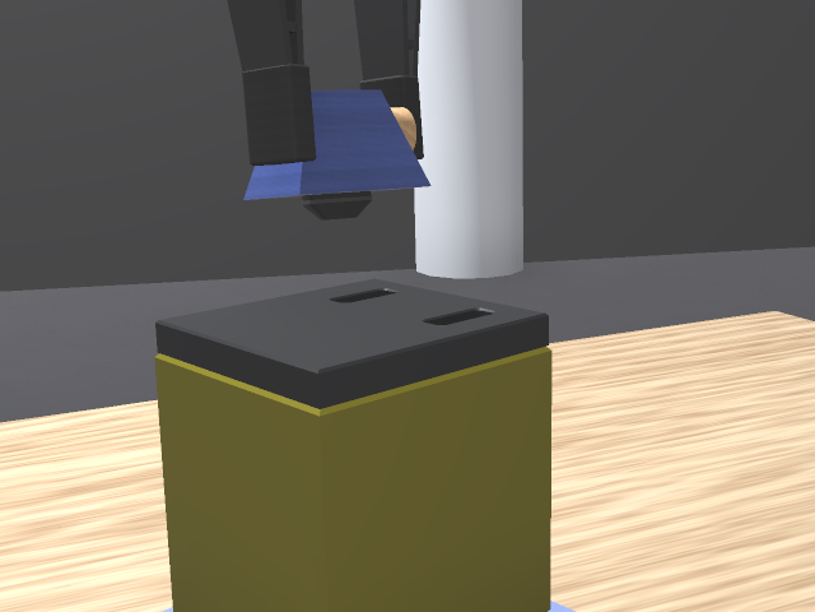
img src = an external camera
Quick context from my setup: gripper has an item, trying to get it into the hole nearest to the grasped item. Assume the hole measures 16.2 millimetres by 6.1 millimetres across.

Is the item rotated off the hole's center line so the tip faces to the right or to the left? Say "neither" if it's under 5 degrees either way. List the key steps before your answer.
Tip at (338, 218)
20 mm back along its center line: (331, 127)
If it were straight, that would be at (335, 126)
The difference has a component of 4.0 px to the left
At about 4.62 px/mm, that's 4.0 / 4.62 = 0.9 mm
Its rear end leans asin(0.9 / 20) = 3° that way, so its tip points to the right
Answer: neither
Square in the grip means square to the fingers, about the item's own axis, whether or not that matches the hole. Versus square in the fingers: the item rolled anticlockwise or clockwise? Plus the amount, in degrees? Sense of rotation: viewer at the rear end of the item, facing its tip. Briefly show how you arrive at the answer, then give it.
Across its tip, its midline runs from (322, 220) to (354, 217)
Square in the fingers, that would run from (327, 219) to (349, 217)
So it's rolled about 23° clockwise
Answer: 23 degrees clockwise
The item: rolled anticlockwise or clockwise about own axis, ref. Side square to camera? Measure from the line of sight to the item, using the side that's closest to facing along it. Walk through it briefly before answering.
Across its tip, its midline runs from (322, 220) to (354, 217)
Square to the camera, that would run from (320, 220) to (356, 217)
So it's rolled about 31° anticlockwise
Answer: Anticlockwise
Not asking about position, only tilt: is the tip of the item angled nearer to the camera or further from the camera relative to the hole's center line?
Nearer
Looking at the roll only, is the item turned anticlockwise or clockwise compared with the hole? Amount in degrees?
7 degrees clockwise
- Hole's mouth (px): (364, 295)
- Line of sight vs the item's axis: 89 degrees
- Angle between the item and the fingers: 0 degrees
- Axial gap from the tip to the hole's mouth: 17.7 mm
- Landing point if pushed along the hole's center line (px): (341, 297)
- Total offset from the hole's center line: 5.5 mm
